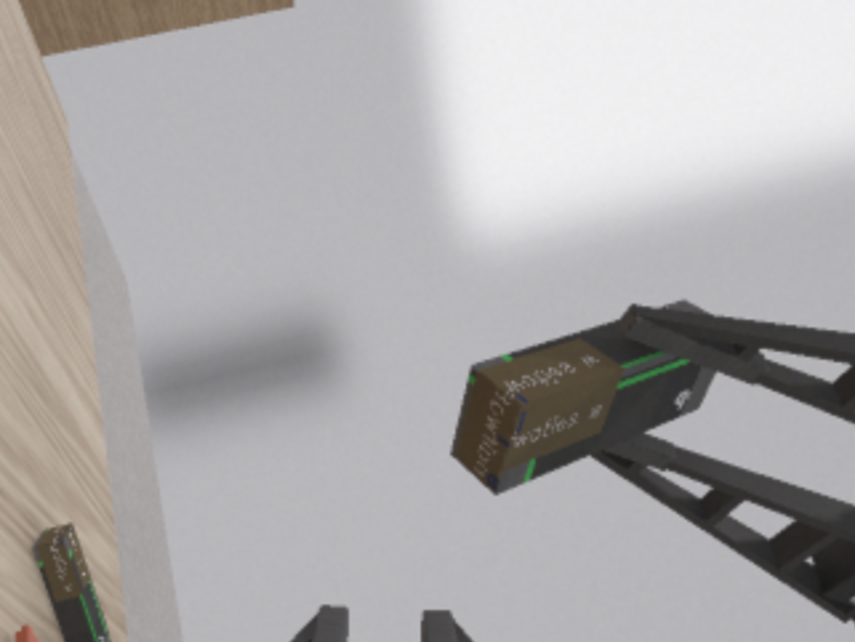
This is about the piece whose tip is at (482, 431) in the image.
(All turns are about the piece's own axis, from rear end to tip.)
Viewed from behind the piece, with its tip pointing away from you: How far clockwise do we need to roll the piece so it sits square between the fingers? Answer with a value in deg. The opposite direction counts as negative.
-16

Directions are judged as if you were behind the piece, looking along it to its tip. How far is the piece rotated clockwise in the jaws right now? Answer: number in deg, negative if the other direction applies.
16

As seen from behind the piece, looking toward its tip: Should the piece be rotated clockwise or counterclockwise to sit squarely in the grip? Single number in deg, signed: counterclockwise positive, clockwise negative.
16
